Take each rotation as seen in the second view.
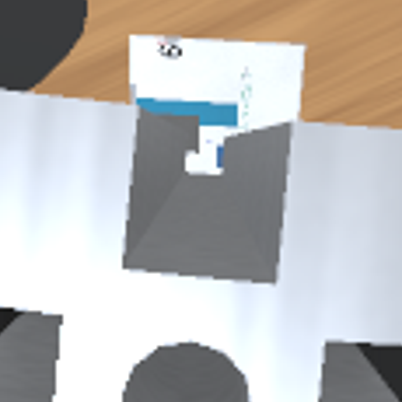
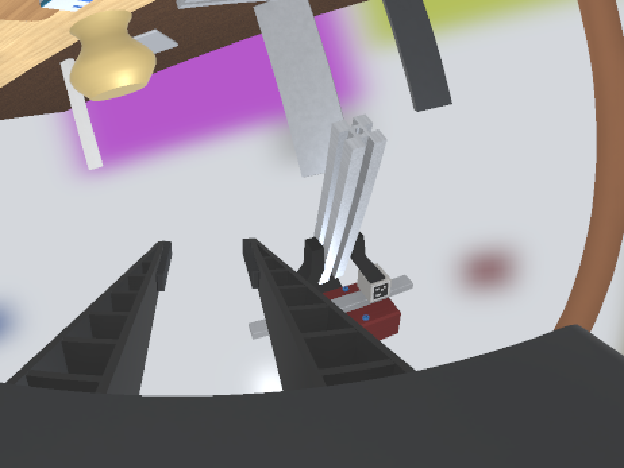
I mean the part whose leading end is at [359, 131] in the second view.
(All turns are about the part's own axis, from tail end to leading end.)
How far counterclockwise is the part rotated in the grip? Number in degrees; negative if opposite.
4.1
